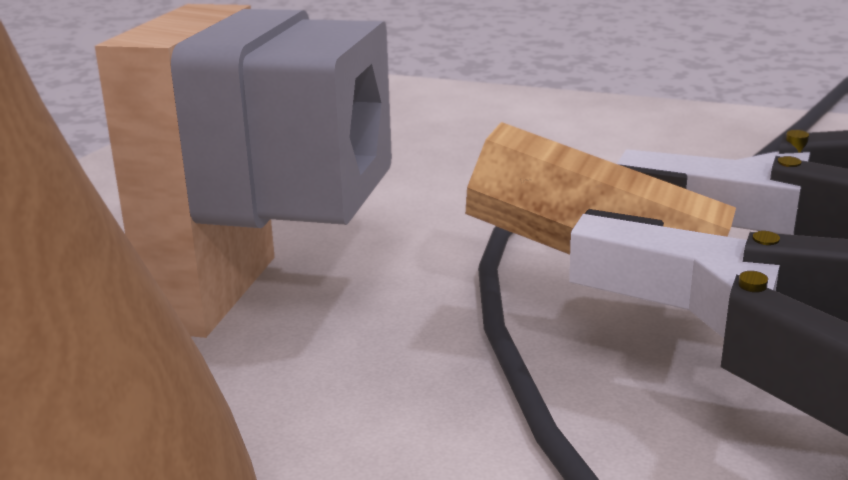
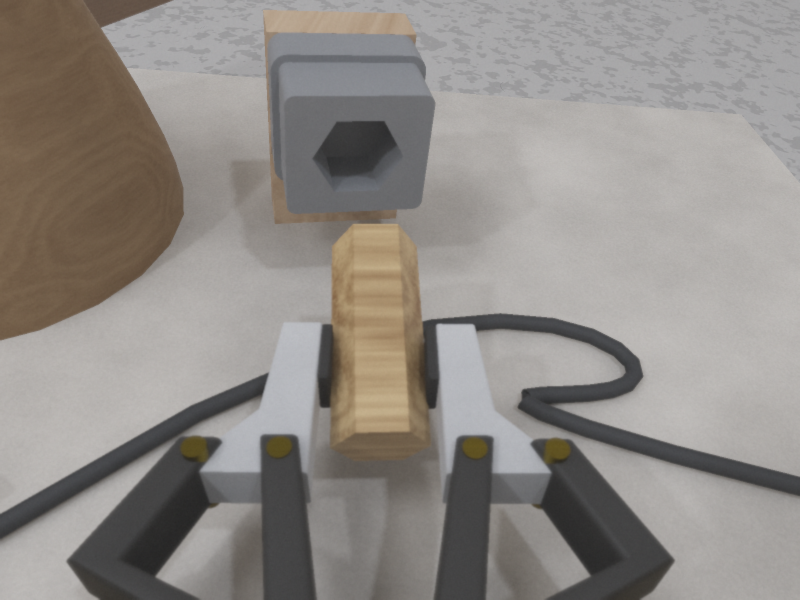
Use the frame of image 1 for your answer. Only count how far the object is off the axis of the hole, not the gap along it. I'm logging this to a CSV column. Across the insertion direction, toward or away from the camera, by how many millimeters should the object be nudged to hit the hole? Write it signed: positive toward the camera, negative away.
3.6

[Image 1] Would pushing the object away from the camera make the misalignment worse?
Yes

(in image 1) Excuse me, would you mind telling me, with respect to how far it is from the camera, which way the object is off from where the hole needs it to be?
Too far from the camera

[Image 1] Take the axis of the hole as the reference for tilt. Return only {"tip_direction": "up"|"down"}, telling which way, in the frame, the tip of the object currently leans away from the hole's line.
{"tip_direction": "up"}

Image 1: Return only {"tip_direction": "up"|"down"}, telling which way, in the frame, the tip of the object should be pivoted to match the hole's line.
{"tip_direction": "down"}

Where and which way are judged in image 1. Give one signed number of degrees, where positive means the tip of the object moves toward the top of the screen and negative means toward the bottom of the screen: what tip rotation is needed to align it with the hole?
-17

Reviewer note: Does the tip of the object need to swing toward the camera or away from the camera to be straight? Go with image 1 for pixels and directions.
The tip needs to swing 2° toward the camera.

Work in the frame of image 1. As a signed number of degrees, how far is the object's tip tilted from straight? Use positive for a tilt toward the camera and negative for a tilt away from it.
-2°

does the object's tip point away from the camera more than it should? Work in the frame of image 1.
yes

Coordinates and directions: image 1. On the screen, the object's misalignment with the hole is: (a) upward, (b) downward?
(b) downward

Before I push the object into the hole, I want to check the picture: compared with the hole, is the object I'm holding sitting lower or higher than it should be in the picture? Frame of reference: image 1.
lower

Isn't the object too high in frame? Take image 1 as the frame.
No
